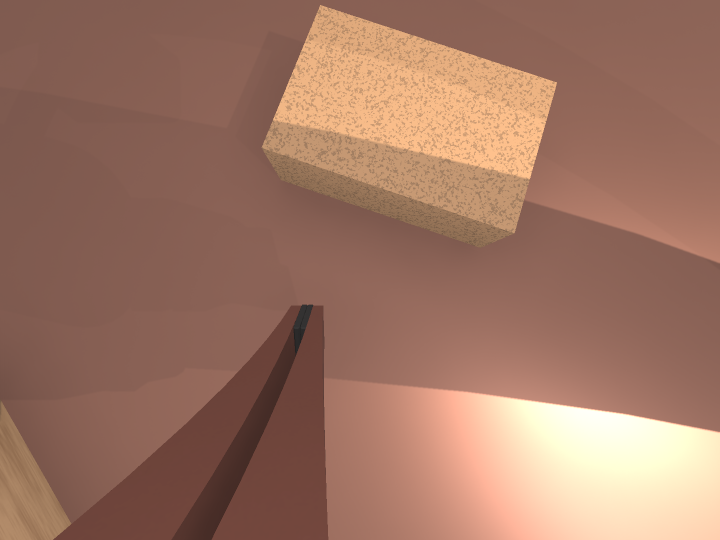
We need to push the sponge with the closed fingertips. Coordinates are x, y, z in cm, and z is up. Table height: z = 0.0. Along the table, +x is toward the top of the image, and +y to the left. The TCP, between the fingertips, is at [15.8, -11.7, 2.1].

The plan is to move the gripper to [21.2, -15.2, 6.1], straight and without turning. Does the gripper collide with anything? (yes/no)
no

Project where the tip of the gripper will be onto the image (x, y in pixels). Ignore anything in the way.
[409, 154]
